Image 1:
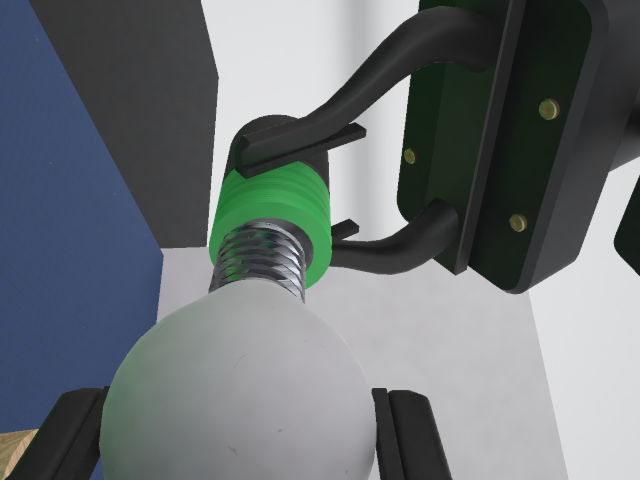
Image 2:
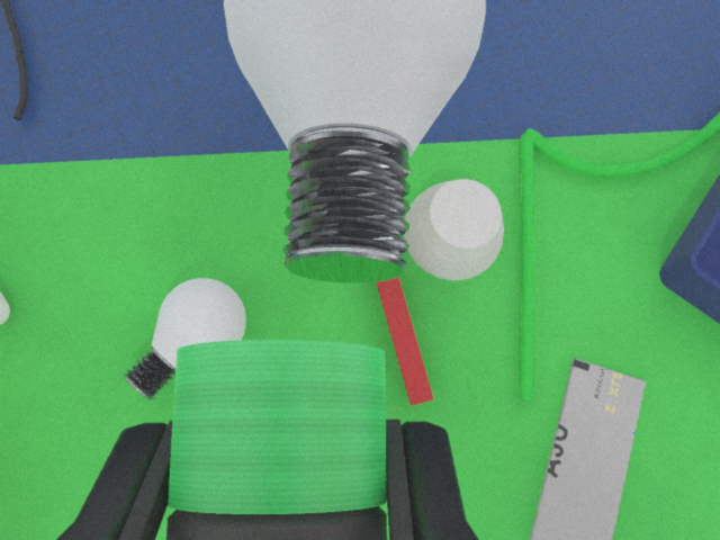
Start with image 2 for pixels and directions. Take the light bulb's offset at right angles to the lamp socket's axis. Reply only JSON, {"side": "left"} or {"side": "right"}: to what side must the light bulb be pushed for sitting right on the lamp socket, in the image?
{"side": "left"}

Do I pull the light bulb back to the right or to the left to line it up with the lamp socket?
left

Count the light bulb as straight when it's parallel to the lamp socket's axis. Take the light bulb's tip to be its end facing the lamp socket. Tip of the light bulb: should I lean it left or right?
Right.
